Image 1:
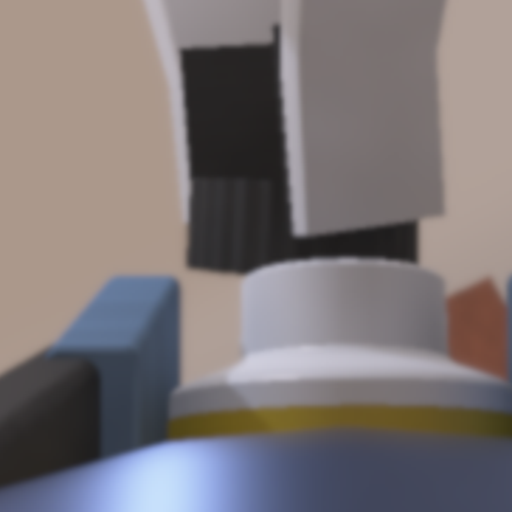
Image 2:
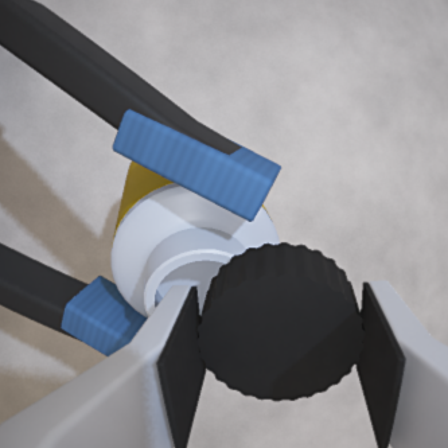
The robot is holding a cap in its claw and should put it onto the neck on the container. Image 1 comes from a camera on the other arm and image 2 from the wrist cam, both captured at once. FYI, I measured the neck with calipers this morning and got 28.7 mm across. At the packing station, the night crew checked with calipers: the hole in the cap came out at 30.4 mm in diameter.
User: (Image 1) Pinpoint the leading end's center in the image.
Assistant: (302, 270)
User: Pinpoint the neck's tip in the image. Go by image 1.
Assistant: (343, 279)
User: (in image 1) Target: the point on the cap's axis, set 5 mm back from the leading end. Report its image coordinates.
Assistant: (303, 237)
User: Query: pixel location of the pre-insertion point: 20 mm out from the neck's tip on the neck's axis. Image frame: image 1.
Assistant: (342, 144)
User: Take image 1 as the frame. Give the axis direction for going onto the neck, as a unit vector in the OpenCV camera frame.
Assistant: [0.01, 0.92, -0.40]
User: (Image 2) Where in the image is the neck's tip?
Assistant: (203, 301)
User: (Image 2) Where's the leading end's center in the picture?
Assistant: (280, 309)
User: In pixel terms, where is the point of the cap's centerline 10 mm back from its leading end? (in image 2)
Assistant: (280, 335)
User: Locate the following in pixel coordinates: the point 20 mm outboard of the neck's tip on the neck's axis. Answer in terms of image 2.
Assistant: (213, 361)
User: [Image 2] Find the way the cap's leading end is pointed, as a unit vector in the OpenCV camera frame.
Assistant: [0.04, -0.43, 0.90]
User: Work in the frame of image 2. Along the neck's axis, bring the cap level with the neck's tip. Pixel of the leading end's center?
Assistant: (275, 297)
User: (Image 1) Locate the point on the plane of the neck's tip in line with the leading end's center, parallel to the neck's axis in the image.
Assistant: (301, 301)
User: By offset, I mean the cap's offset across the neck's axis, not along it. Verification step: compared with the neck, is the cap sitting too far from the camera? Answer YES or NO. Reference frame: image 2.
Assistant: YES
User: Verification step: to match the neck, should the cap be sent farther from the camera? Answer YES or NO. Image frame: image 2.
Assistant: NO
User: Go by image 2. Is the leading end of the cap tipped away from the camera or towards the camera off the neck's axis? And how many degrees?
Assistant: away, 7.2 deg
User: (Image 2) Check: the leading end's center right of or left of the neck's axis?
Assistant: right
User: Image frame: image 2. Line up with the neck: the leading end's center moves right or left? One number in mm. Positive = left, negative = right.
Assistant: 17.4
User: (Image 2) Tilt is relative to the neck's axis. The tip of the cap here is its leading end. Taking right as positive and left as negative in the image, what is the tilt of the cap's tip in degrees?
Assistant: 13.4°
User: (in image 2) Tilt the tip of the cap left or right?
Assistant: Left
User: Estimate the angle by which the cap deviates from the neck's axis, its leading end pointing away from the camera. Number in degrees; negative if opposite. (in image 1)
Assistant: 15.0
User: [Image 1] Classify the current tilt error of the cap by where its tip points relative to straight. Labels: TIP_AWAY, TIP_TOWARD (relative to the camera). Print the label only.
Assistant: TIP_AWAY
